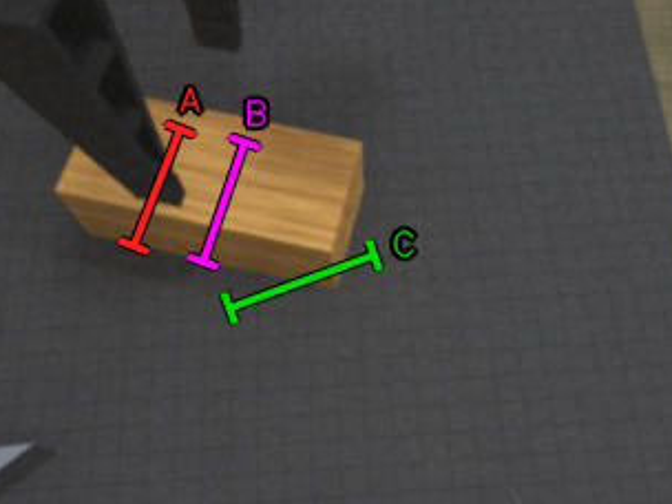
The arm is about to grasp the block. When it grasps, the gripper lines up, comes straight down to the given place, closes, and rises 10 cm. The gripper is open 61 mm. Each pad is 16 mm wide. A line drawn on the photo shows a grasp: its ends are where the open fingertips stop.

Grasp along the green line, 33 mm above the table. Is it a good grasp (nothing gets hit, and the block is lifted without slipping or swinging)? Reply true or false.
false
